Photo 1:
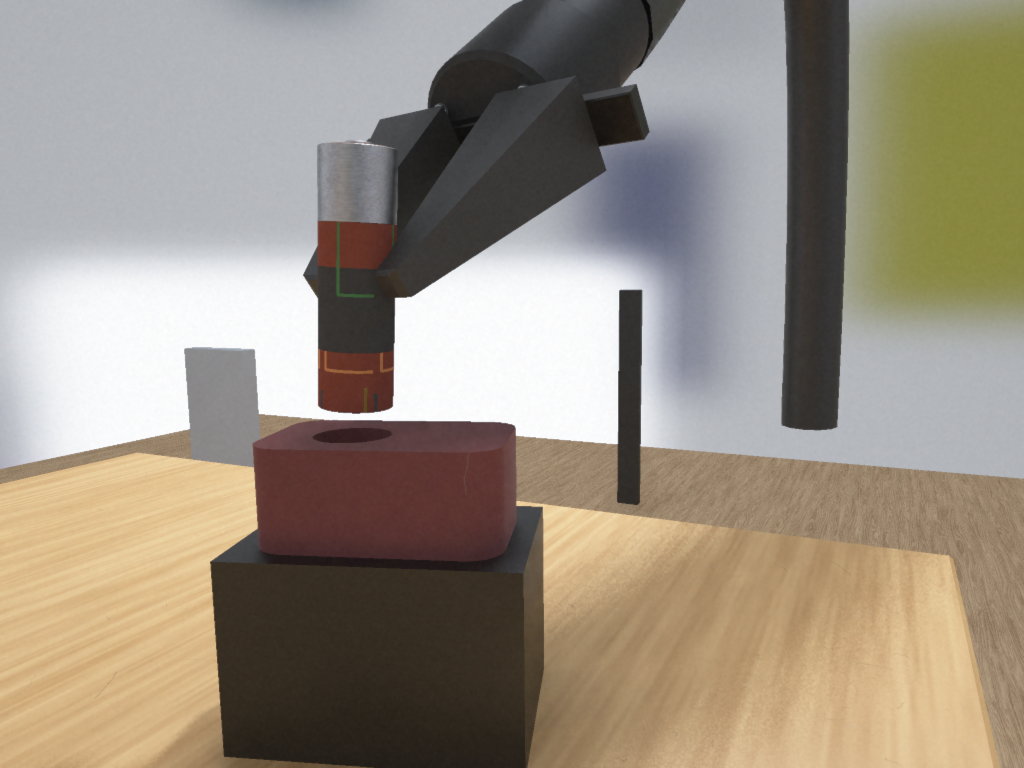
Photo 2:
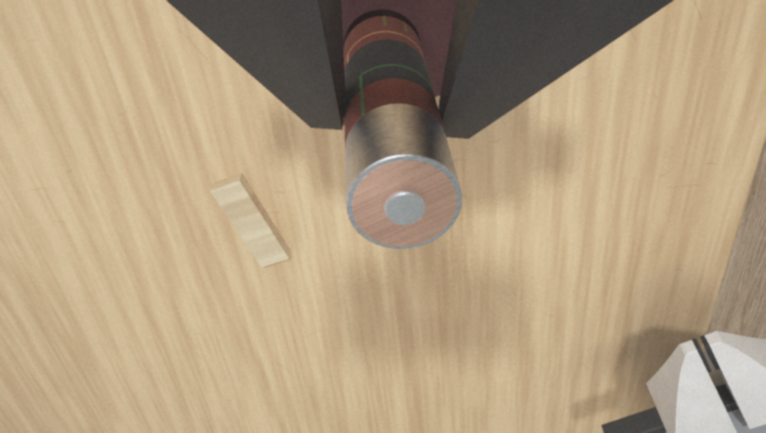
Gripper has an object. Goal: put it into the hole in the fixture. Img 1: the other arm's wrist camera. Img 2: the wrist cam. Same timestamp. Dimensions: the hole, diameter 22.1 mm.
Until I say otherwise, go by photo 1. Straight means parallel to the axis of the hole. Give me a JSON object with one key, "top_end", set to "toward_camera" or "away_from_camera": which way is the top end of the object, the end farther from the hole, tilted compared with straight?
{"top_end": "toward_camera"}
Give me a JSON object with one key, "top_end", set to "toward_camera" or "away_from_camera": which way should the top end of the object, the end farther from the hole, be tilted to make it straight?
{"top_end": "away_from_camera"}
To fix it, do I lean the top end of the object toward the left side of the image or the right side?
Left side
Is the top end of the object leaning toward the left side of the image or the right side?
Right side
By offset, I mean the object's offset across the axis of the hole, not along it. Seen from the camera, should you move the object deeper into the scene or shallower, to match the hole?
Shallower
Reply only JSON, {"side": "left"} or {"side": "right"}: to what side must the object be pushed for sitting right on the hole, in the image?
{"side": "left"}
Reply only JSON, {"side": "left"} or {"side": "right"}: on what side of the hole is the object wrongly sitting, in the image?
{"side": "right"}
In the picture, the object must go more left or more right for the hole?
More left
